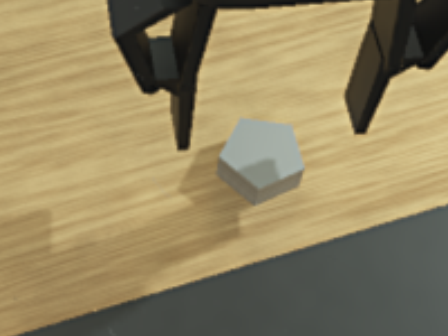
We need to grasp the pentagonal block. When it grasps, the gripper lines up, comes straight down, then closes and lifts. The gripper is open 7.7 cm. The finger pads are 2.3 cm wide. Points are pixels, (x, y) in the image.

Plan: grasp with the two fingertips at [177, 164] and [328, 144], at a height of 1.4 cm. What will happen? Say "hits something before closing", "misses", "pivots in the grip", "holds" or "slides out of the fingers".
holds
